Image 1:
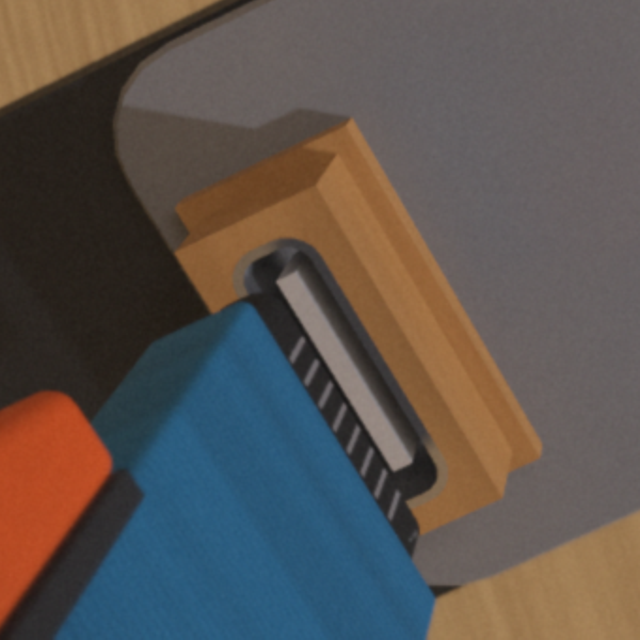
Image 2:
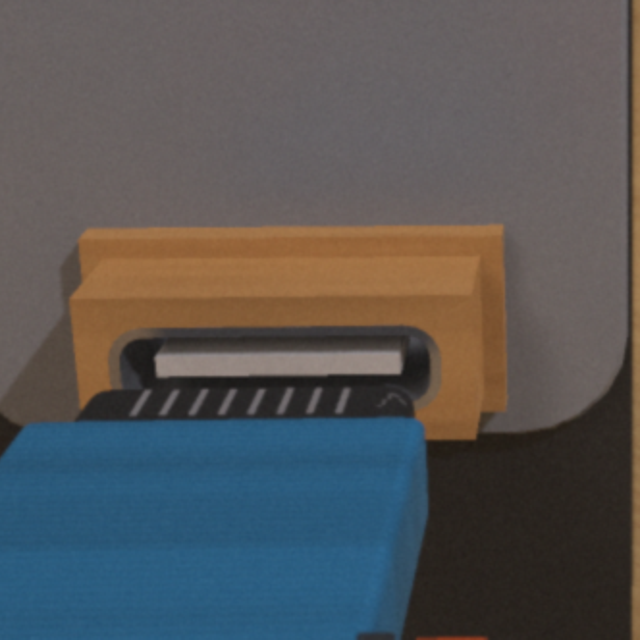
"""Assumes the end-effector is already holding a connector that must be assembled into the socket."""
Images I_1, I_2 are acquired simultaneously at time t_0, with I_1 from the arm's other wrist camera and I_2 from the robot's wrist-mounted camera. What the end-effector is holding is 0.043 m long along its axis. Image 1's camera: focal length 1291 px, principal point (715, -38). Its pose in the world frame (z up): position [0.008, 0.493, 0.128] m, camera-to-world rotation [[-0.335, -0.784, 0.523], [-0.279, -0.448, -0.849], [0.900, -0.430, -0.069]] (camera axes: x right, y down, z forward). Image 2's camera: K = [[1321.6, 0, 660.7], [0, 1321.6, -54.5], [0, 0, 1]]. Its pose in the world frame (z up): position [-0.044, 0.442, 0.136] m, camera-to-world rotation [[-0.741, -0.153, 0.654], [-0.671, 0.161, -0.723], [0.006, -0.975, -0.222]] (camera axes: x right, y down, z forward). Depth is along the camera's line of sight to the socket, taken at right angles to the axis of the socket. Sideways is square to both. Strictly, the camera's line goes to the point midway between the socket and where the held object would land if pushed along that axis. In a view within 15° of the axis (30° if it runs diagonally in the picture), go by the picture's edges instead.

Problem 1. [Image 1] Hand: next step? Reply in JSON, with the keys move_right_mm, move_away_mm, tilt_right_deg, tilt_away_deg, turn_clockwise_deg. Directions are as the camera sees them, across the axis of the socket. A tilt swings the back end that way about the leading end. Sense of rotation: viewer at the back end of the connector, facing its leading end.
{"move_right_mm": 0.0, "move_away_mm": 0.0, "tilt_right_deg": 0, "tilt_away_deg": 0, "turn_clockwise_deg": 0}
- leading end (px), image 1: (320, 428)
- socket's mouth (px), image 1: (342, 378)
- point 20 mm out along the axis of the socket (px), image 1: (275, 523)
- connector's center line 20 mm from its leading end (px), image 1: (242, 595)
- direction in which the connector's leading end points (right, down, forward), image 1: [-0.03, -0.22, 0.97]
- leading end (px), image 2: (252, 420)
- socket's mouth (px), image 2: (276, 370)
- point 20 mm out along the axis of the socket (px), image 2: (206, 517)
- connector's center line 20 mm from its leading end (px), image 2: (171, 591)
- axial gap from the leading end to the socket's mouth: 7.7 mm
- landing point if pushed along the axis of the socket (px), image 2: (276, 370)
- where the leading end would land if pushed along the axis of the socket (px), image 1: (343, 378)
